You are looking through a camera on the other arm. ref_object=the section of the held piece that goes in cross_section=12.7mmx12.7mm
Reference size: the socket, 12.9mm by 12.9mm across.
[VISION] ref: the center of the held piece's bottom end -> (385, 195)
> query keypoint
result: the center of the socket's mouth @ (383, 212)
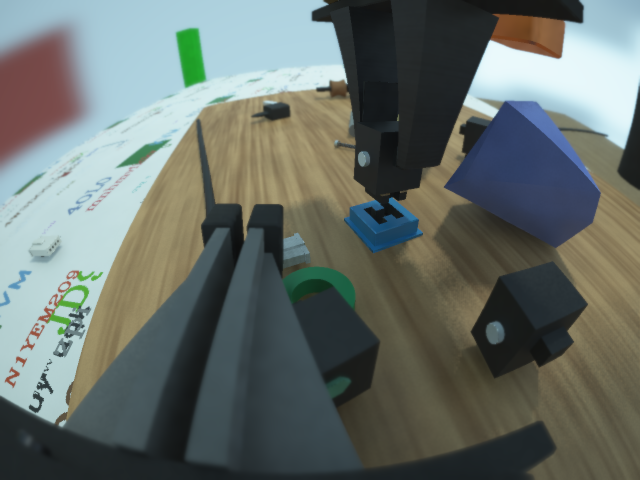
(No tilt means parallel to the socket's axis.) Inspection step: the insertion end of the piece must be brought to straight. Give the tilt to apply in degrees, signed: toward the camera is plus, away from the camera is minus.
-5°
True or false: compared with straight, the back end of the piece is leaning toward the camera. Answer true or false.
false
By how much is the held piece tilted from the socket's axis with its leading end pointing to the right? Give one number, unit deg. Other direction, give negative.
-3
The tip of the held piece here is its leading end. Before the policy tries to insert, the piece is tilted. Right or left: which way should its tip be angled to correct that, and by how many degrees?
Right, 3 degrees
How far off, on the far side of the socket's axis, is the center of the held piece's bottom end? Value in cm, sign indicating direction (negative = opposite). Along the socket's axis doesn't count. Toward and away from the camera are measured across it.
0.0
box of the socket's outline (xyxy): [365, 202, 402, 223]
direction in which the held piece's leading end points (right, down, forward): [-0.01, 0.82, 0.57]
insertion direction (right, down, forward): [0.05, 0.78, 0.62]
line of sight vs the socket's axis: 57 degrees
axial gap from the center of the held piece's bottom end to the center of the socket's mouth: 0.9 cm
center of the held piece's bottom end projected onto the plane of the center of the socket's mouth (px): (383, 212)
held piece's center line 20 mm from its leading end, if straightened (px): (387, 151)
